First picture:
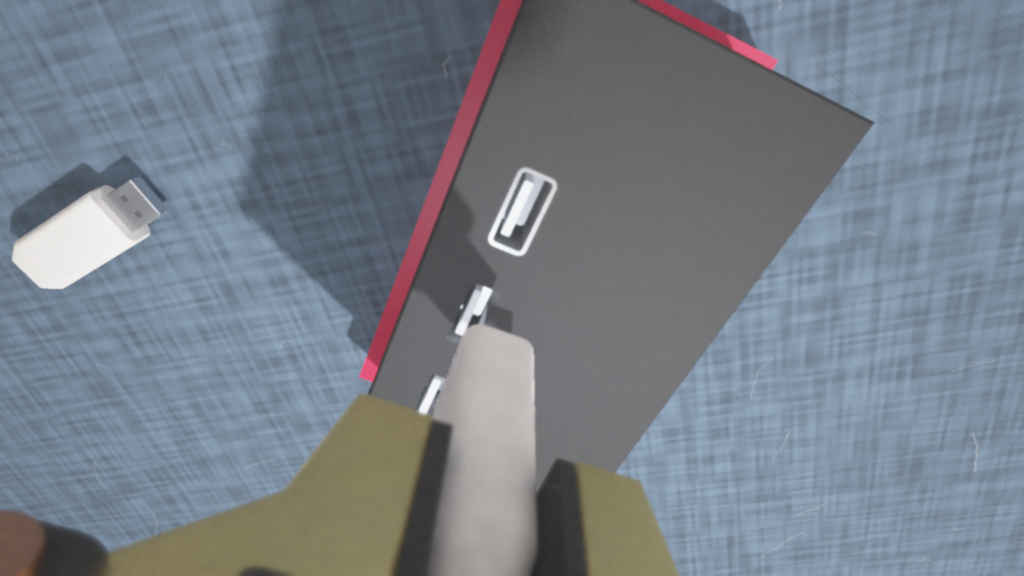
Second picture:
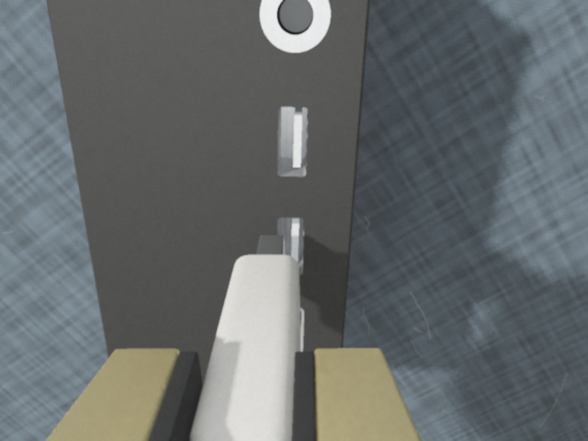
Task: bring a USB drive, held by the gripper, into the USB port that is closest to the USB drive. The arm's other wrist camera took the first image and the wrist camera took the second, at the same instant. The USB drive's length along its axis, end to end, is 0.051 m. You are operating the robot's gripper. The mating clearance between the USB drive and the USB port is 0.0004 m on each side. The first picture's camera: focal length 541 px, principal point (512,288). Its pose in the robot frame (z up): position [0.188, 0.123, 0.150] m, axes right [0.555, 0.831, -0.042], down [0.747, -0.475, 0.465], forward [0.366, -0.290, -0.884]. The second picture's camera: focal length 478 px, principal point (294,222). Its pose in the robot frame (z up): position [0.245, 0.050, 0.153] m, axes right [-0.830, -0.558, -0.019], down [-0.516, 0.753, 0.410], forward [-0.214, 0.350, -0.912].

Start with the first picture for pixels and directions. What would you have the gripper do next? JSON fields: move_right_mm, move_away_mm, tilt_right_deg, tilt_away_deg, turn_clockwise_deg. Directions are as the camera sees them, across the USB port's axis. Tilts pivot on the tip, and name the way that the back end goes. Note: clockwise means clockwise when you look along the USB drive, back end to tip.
{"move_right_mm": -3.1, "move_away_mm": 0.0, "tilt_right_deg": -1, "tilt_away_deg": 2, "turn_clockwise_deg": 3}
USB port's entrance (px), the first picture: (472,317)
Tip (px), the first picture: (488,336)
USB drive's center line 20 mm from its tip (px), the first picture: (478,413)
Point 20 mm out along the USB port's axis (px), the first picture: (458,389)
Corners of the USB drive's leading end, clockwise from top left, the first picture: (487,302), (513,311), (488,367), (463,359)
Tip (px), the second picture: (273,262)
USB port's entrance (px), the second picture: (290,247)
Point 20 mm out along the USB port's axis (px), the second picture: (287,304)
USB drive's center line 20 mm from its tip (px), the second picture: (265,330)
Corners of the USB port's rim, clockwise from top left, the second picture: (277,217), (304,218), (302,275), (277,274)
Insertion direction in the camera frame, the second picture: [0.02, -0.41, 0.91]
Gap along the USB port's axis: 5.1 mm
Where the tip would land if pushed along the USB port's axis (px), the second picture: (275,250)
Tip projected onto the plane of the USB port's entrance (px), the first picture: (490,320)

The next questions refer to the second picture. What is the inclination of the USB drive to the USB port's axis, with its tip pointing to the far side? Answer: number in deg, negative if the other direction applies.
-2

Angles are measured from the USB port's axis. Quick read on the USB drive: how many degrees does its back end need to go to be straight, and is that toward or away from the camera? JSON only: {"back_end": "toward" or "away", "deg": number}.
{"back_end": "toward", "deg": 2}
